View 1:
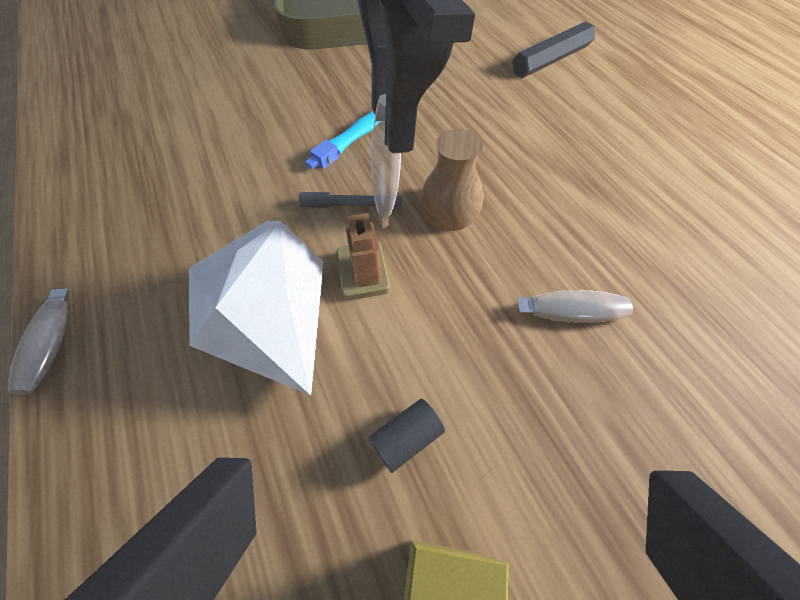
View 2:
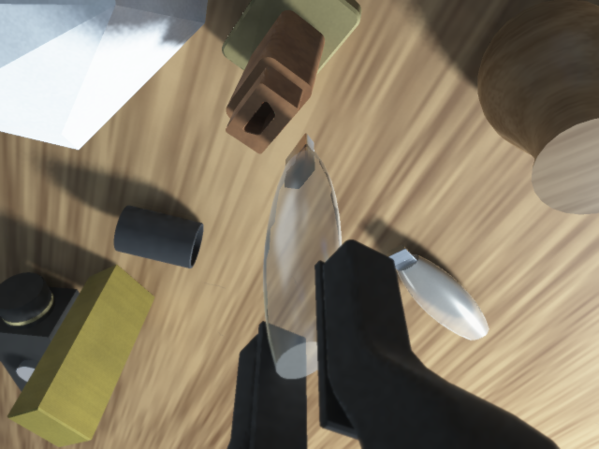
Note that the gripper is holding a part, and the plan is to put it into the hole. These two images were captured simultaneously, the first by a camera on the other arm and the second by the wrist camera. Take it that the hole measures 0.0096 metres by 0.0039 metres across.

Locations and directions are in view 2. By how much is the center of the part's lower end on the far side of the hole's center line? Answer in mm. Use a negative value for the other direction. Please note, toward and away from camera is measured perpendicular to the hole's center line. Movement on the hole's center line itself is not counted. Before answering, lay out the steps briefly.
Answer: View 2: tip at (301, 149), hole at (260, 120)
View 1: tip at (383, 222), hole at (360, 226)
Let g be the gap along the axis, d the offset away from view 2's camera, and s the offset to the right in view 2
s ≈ 10.7 mm
In view 2 it looks 2.7 mm out along the axis: 0.55 g + 0.83 d - 0.07 s = 2.7
In view 1 it looks 0.8 mm out along the axis: 0.66 g - 0.7 d + 0.28 s = 0.8
Solving: g = 0.6 mm, d = 3.7 mm
So: +3.7
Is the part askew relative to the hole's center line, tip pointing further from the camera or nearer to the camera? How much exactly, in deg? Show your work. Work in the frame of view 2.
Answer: Tip at (301, 149)
50 mm back along its center line: (301, 319)
If it were straight, that would be at (257, 323)
The difference has a component of 13.3 px nearer to the camera
At about 3.8 px/mm, that's 13.3 / 3.8 = 3.5 mm
Its rear end leans asin(3.5 / 50) = 4° that way, so its tip points further from the camera
So: 4° further
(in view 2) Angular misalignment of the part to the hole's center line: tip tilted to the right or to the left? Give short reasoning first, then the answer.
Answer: Tip at (301, 149)
50 mm back along its center line: (301, 319)
If it were straight, that would be at (257, 323)
The difference has a component of 39.7 px to the right
At about 6.2 px/mm, that's 39.7 / 6.2 = 6.4 mm
Its rear end leans asin(6.4 / 50) = 7° that way, so its tip points to the left
So: left
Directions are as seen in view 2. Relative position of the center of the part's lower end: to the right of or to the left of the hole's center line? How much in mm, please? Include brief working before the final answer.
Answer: Tip at (301, 149), hole at (260, 120)
Gap along the axis ≈ 0.6 mm
Pushed straight in, it lands at (301, 148)
Its miss has a component of 47.0 px to the right
Scale that way ≈ 4.38 px/mm
Offset = 47.0 / 4.38 = 10.7 mm
So: 10.7 mm right
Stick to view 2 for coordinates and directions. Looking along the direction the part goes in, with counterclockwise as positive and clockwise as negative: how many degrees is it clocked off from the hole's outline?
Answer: 3°
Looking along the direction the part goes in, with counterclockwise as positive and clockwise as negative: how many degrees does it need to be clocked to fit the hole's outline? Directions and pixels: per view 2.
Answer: -3°
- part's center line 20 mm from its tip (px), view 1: (384, 187)
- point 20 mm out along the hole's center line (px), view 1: (355, 196)
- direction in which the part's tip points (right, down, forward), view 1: [-0.05, 0.60, 0.80]
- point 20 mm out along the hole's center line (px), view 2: (240, 173)
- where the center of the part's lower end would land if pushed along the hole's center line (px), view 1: (383, 223)
